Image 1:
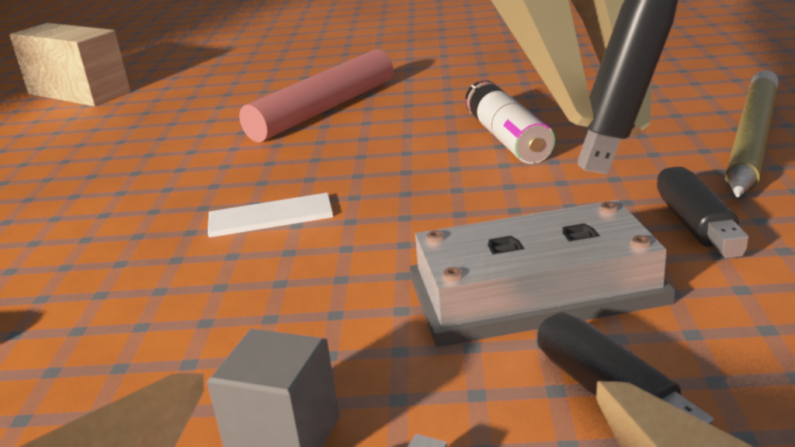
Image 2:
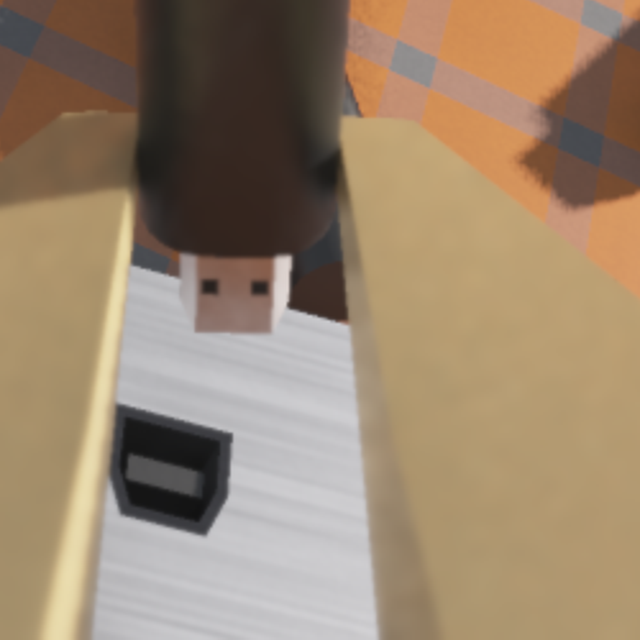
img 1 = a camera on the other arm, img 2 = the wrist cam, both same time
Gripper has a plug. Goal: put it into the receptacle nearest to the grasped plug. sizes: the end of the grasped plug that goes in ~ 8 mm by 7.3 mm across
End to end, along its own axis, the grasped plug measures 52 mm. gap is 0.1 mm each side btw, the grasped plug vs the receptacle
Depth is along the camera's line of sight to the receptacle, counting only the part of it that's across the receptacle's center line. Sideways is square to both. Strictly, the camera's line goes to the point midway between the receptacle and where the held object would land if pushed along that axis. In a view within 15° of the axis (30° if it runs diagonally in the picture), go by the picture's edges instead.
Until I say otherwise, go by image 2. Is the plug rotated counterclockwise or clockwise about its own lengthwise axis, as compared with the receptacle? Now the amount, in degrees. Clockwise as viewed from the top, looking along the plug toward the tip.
2.9° counterclockwise
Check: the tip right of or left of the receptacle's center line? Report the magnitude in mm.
3.0 mm left
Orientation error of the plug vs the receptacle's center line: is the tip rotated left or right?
Right
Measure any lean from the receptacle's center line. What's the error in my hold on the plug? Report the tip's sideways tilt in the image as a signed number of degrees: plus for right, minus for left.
17.6°
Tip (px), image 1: [590, 167]
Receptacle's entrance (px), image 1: [579, 231]
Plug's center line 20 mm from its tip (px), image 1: [613, 104]
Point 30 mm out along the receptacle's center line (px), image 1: [580, 143]
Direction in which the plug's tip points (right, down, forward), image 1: [-0.24, 0.88, 0.41]
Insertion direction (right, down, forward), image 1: [0.09, 0.88, 0.47]
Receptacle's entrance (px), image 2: [168, 470]
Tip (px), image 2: [234, 293]
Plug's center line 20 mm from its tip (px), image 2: [239, 114]
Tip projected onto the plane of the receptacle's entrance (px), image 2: [138, 447]
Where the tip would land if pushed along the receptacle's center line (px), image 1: [588, 232]
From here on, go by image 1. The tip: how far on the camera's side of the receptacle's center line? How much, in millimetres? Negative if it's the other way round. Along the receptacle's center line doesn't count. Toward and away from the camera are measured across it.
0.3
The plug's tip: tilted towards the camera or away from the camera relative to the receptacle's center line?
Towards
